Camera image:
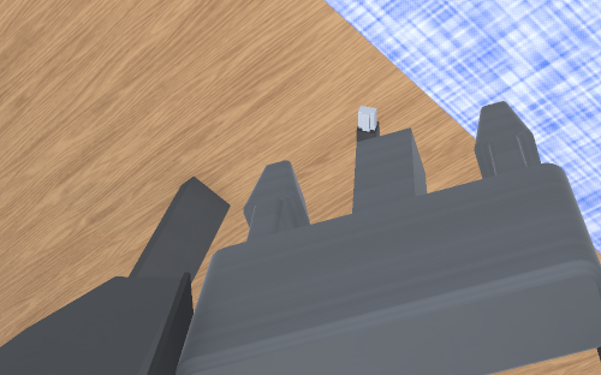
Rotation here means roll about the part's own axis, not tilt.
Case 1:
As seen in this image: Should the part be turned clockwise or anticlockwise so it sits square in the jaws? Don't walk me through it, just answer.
clockwise

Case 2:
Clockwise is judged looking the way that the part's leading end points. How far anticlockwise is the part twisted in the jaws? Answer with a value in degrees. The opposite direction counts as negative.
17
